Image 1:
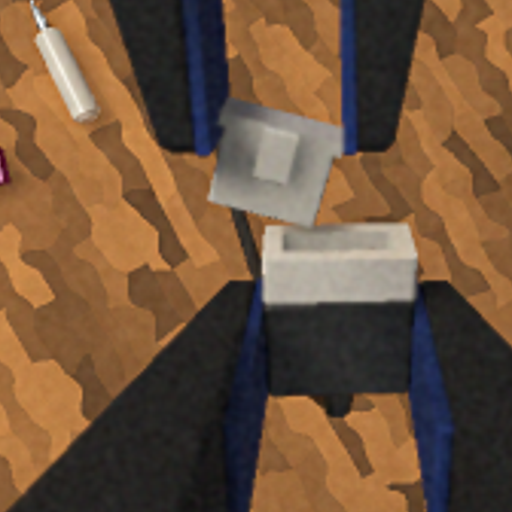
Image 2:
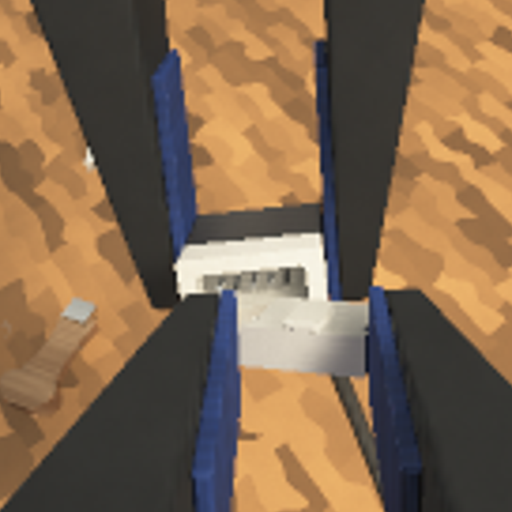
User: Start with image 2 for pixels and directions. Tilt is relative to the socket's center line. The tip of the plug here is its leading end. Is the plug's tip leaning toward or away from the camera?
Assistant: It's leaning away from the camera.
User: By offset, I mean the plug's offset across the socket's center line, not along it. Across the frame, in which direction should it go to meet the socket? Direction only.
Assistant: left
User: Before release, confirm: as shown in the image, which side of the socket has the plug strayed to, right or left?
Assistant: Right
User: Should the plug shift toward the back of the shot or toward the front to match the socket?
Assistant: Toward the front
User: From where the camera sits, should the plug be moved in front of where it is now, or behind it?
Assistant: in front
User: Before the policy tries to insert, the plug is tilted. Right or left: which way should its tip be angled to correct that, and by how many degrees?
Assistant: Left, 16 degrees
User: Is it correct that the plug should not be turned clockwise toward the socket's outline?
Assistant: Yes
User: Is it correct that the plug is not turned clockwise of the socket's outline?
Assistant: No
